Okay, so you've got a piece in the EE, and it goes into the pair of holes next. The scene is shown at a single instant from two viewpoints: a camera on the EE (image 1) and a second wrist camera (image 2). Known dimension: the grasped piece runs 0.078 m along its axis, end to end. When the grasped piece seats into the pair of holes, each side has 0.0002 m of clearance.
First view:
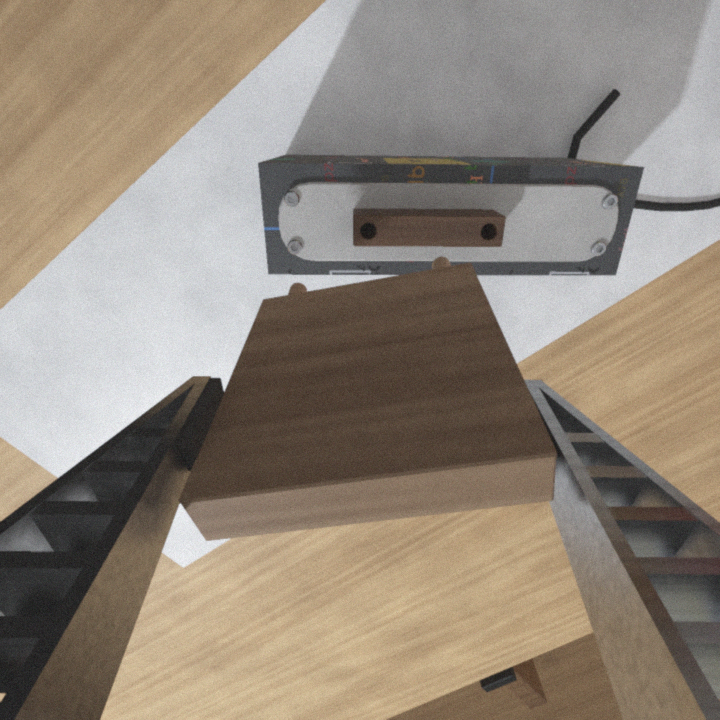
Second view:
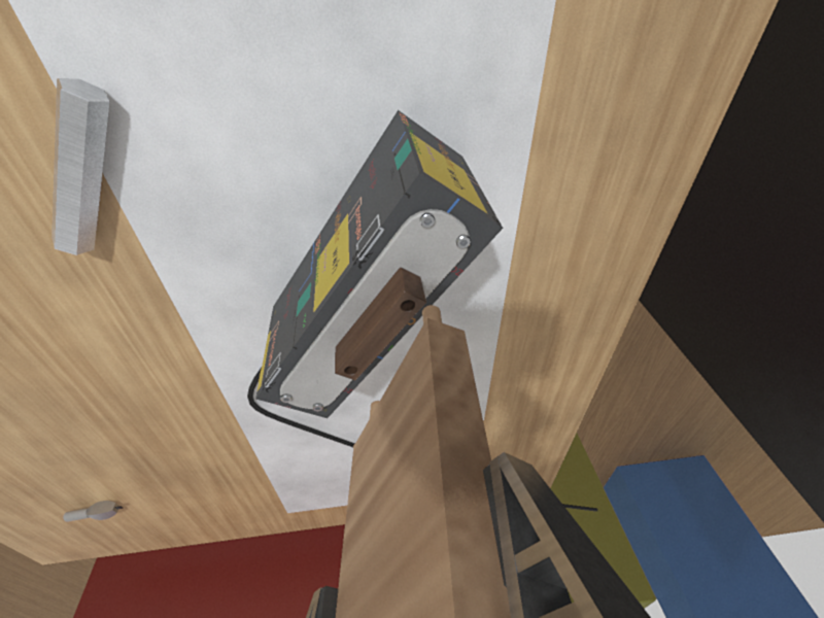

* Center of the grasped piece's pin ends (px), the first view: [368, 277]
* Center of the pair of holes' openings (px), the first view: [429, 231]
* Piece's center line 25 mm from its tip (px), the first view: [367, 320]
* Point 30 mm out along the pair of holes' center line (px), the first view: [444, 251]
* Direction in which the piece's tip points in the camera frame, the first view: [0.00, -0.58, 0.81]
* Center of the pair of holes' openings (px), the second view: [377, 340]
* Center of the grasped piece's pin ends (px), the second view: [402, 361]
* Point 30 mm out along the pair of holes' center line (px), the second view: [383, 403]
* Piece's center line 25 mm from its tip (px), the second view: [403, 428]
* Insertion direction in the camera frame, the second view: [-0.12, -0.66, 0.74]
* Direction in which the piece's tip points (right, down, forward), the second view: [-0.02, -0.58, 0.82]
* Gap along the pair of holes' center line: 31 mm
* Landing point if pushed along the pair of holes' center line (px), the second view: [393, 297]
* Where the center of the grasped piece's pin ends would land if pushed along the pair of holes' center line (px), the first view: [366, 252]
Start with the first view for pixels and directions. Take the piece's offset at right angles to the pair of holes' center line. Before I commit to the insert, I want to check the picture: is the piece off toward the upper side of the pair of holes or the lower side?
It's off toward the lower side in the picture.
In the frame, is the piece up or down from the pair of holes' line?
It's down from the line in the frame.
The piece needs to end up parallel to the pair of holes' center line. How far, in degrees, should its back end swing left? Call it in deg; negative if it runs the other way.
-1.8
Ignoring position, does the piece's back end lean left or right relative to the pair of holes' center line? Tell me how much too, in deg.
1.8 degrees left
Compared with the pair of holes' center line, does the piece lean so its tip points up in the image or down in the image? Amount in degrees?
8.4 degrees up
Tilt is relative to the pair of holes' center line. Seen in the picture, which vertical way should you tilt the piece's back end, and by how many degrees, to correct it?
Up, 8.4°
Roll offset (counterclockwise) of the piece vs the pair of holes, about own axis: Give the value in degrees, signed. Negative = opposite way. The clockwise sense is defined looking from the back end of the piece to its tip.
11.7
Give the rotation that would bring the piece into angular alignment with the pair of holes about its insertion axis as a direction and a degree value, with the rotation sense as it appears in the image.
clockwise 11.7 deg
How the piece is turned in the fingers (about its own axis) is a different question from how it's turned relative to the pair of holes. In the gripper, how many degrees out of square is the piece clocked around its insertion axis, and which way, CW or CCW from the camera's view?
11.7° CCW
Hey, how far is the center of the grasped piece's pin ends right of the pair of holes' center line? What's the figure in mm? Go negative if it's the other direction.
-22
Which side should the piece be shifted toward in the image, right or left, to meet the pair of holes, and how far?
Right, 22 mm
